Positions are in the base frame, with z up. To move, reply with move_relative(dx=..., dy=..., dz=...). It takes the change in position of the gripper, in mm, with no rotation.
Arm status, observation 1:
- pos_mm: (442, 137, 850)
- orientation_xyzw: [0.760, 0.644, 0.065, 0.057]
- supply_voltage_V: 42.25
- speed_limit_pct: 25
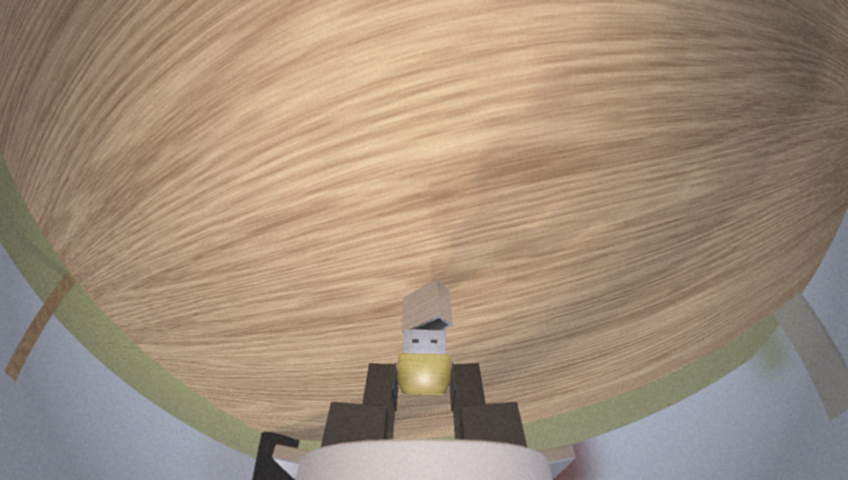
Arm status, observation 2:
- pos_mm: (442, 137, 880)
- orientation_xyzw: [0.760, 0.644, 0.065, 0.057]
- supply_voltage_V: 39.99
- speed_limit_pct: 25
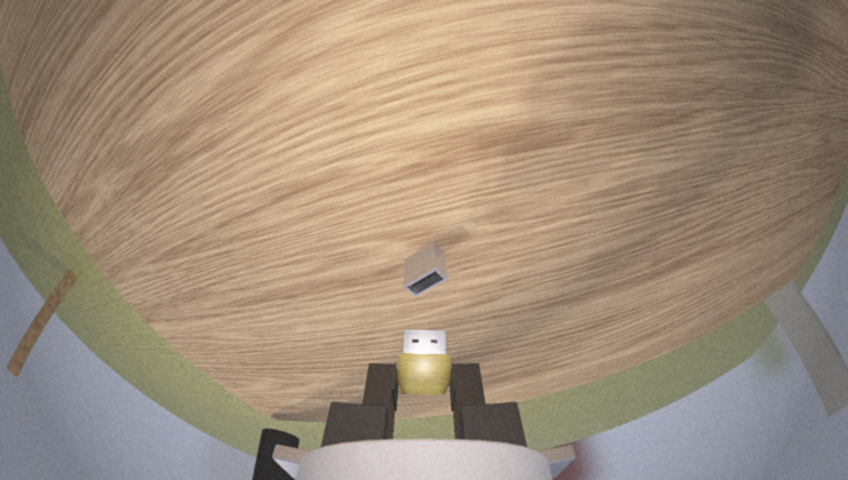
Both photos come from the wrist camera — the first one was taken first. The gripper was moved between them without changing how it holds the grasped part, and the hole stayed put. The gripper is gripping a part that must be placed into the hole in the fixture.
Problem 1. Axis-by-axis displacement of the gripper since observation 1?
(0, 0, 30)
